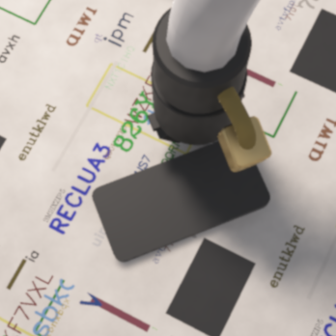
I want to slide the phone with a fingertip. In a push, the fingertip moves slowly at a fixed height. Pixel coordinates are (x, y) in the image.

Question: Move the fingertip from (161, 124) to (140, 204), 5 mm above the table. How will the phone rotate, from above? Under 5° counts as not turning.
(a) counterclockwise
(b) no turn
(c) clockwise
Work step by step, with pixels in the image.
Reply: In the image, it goes mostly down.
The center of mass is at (180, 197).
The push's line passes left of the center of mass.
Pushing down, left of the center of mass, turns it counterclockwise.
Answer: a
